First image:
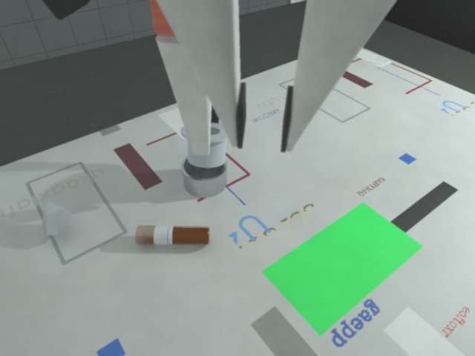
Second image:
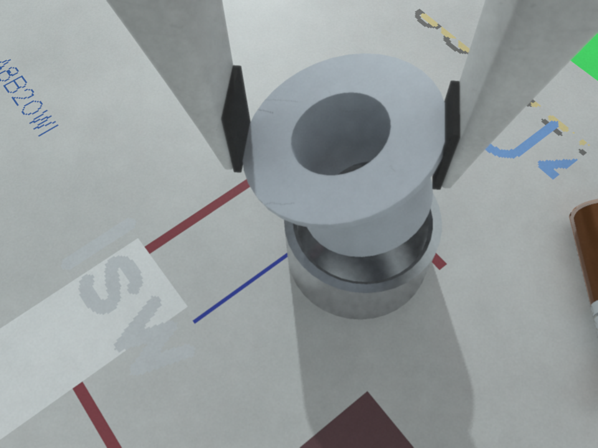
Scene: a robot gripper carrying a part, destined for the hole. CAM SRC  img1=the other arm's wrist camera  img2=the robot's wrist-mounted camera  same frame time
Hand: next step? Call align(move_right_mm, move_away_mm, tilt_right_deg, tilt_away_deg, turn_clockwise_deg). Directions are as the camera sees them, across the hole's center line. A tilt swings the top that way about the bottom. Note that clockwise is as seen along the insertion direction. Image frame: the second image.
align(0.0, -2.9, 16, 0, 0)
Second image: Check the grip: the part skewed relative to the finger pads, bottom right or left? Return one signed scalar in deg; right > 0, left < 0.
16
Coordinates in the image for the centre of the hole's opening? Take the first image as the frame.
(204, 164)
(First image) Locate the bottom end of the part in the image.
(206, 159)
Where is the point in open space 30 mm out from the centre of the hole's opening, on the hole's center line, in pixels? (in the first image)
(202, 140)
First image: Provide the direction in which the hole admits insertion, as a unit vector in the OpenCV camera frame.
[-0.01, 0.73, 0.69]
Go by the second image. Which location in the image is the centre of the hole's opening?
(362, 218)
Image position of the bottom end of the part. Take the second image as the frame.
(365, 197)
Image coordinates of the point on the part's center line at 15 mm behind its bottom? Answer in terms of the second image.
(353, 166)
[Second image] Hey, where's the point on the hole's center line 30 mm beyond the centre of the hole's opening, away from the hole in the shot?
(371, 160)
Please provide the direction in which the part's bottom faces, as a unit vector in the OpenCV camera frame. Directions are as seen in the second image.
[0.31, 0.47, 0.83]
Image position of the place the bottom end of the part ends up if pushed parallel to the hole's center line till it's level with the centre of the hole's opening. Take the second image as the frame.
(363, 209)
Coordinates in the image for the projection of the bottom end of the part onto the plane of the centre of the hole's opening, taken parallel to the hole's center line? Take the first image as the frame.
(206, 165)
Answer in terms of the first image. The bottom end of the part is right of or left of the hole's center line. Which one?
Right
